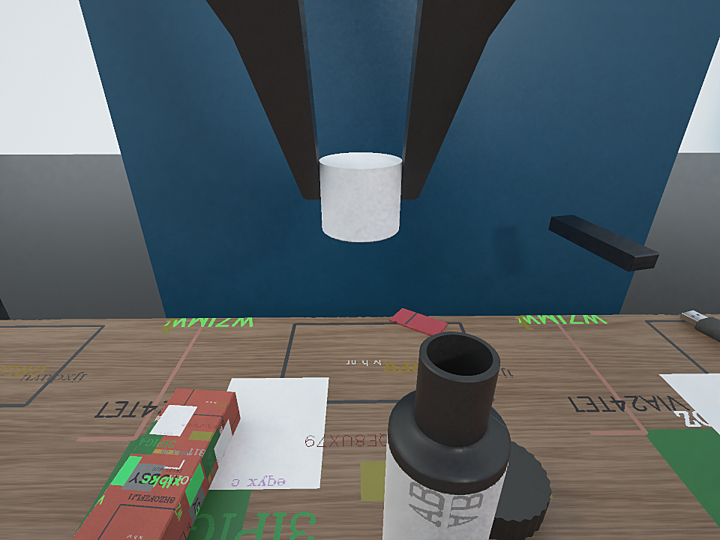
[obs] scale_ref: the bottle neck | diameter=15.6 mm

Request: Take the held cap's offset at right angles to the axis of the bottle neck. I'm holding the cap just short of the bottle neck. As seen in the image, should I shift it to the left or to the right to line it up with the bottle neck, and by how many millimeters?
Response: To the right, 23.4 mm
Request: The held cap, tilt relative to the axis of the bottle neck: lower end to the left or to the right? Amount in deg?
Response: 0.0°
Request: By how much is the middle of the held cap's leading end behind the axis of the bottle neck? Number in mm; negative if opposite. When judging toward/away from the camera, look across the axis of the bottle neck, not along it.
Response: 31.2
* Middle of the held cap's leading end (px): (360, 228)
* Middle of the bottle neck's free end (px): (459, 353)
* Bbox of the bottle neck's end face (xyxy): [419, 330, 500, 381]
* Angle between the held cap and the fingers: 26.8°
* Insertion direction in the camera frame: [0.00, 0.88, 0.47]
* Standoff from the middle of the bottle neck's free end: 13.6 mm
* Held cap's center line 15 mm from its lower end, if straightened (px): (360, 168)
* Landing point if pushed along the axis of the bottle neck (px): (360, 275)
